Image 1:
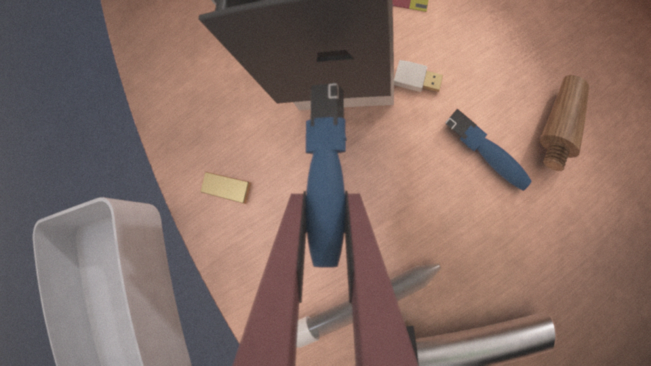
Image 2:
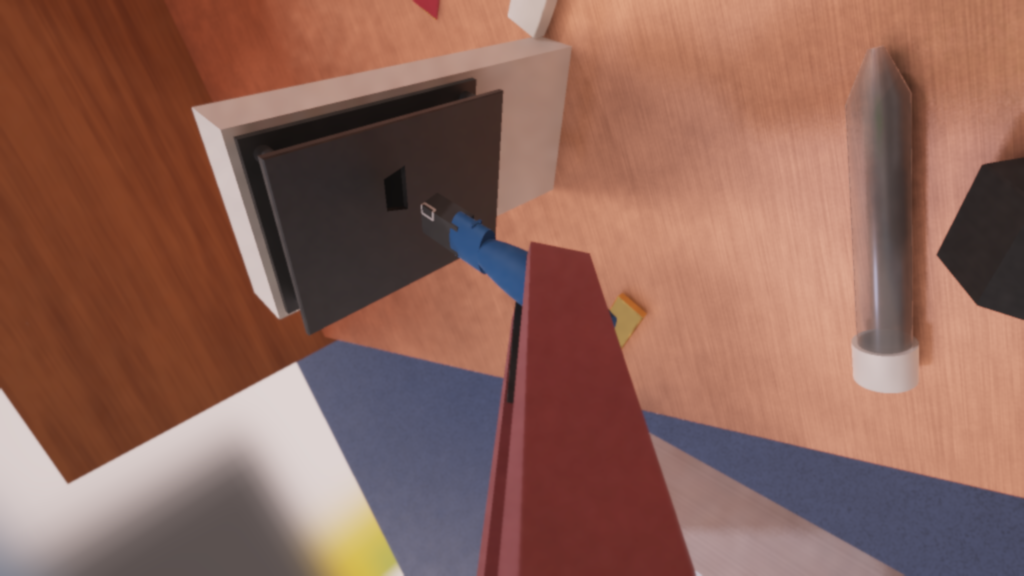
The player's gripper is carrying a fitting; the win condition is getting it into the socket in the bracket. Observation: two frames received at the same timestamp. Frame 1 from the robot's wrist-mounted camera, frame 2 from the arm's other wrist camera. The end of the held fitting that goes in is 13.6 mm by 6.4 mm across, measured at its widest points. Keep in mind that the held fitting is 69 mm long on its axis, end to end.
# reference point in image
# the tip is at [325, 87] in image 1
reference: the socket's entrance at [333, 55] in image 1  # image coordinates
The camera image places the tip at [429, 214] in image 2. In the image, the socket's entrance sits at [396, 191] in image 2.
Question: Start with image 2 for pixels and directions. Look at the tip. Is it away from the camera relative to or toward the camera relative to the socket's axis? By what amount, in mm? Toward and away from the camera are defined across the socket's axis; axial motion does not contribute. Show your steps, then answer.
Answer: Image 2: tip at [429, 214], socket at [396, 191]
Image 1: tip at [325, 87], socket at [333, 55]
Let g be the gap along the axis, d the offset away from image 2's camera, and s the offset downward in image 2
s ≈ 0.2 mm
In image 2 it looks 12.1 mm out along the axis: 0.68 g + 0.73 d = 12.1
In image 1 it looks -3.3 mm across the axis (right is positive): -0.6 d - 0.8 s = -3.3
Solving: g = 12.2 mm, d = 5.2 mm
So: Away, 5.2 mm
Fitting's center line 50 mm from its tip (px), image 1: [325, 214]
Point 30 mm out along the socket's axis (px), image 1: [334, 126]
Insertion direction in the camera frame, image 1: [0.00, -0.99, 0.14]
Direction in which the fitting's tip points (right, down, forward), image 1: [0.00, -0.99, 0.14]
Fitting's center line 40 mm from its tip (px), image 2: [521, 275]
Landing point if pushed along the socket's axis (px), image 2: [406, 199]
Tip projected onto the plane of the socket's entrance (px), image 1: [325, 60]

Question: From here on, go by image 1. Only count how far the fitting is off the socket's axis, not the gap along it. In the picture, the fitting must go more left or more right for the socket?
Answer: More right

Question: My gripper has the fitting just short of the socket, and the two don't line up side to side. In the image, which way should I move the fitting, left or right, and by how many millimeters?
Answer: Right, 3.3 mm

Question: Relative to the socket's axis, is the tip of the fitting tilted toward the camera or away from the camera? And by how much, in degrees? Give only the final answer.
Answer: 0°
